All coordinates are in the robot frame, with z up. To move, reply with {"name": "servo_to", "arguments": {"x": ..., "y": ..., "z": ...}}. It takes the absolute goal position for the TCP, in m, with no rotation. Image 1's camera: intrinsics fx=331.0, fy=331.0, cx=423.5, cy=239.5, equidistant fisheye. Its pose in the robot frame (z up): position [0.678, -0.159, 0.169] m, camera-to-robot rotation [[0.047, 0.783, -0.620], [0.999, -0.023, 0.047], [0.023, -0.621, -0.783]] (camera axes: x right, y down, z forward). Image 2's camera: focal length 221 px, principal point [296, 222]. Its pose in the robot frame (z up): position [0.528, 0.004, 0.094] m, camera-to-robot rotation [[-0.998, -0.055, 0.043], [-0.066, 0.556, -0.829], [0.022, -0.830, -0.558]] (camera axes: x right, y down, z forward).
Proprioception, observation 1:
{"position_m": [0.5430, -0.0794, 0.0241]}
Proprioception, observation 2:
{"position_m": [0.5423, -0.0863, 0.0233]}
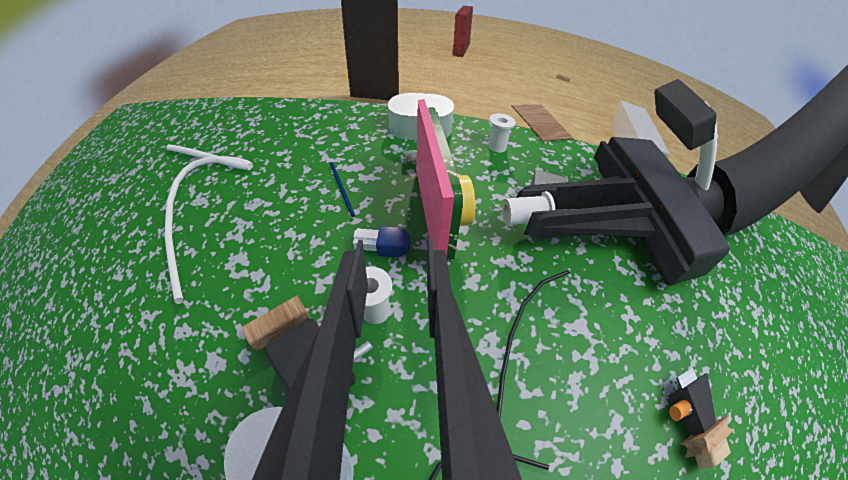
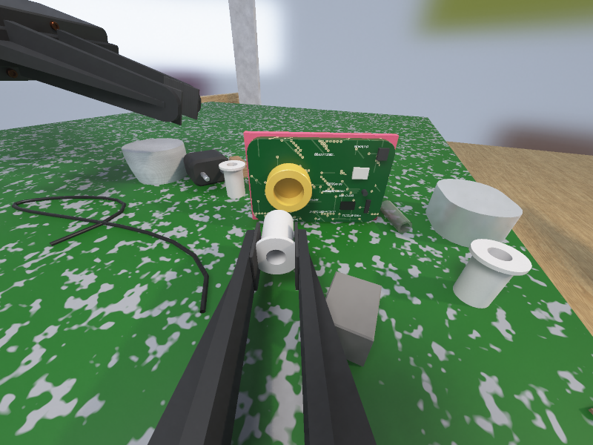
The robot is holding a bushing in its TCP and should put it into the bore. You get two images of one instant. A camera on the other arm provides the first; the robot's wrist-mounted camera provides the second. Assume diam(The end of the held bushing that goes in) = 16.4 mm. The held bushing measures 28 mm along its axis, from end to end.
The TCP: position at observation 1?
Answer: [0.5430, -0.0794, 0.0241]
